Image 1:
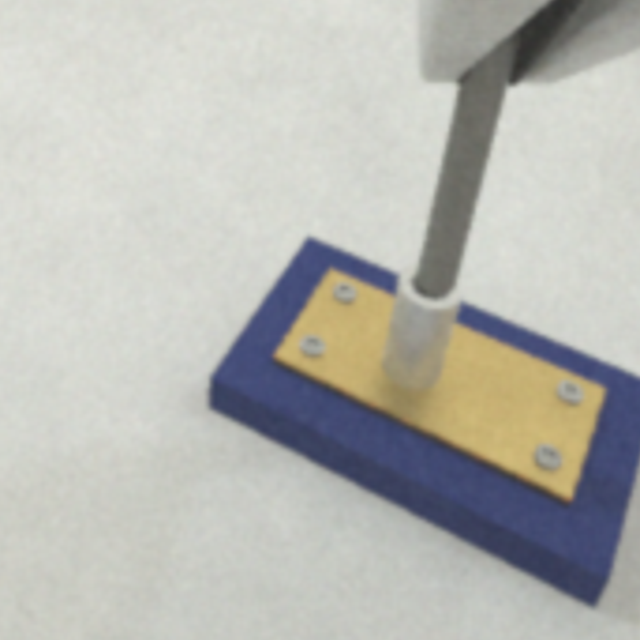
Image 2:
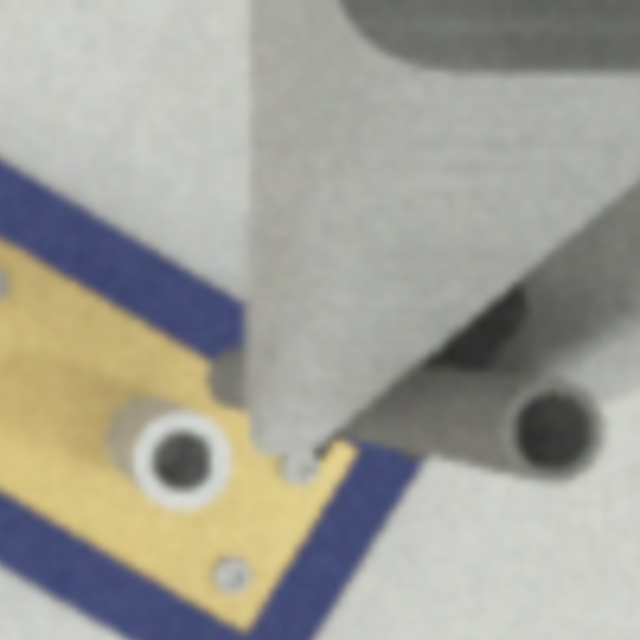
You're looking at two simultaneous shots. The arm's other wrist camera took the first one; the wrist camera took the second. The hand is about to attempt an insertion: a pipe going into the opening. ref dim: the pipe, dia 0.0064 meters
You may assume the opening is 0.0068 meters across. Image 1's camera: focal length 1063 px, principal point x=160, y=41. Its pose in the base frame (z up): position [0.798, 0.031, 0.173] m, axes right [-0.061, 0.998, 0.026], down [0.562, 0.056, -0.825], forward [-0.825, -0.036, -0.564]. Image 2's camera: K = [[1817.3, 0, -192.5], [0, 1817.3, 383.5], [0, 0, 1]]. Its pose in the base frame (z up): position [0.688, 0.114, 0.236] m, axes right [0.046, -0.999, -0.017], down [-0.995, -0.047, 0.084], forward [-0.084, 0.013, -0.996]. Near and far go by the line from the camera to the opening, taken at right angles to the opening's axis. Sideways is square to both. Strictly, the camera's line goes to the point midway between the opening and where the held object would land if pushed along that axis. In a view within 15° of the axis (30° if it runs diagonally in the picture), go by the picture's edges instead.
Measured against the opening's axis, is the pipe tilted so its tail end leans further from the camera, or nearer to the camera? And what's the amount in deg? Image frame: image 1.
3° nearer
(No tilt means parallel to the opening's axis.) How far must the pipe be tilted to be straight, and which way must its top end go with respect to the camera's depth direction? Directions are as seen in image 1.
3 degrees, top end away from the camera
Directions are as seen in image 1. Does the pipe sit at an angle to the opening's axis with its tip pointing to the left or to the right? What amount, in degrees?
0°
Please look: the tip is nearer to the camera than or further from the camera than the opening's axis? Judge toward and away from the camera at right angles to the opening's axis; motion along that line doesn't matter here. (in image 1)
Nearer
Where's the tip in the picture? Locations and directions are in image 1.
x=436, y=279
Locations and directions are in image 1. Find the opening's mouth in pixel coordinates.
x=430, y=284
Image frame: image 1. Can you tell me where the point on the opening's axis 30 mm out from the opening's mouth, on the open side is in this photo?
x=462, y=153
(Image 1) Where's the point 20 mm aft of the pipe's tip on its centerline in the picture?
x=457, y=190
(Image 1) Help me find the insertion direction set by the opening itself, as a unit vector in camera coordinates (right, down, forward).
[-0.03, 0.83, 0.56]
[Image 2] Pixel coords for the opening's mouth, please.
x=182, y=461
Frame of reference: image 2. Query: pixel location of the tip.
x=236, y=379
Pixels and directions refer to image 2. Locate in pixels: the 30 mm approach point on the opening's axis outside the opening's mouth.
x=241, y=500
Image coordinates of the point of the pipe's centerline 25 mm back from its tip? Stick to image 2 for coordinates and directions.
x=301, y=390
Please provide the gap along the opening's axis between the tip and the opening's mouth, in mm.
12.1
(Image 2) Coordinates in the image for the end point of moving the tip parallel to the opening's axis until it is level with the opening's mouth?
x=212, y=370
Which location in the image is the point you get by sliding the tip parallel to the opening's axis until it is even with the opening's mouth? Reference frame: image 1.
x=423, y=329
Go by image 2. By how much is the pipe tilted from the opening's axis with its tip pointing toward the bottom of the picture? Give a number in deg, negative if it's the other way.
2
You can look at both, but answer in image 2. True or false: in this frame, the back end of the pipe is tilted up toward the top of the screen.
True
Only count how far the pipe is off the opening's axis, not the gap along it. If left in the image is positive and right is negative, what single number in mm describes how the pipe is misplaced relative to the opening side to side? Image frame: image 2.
-3.2 mm
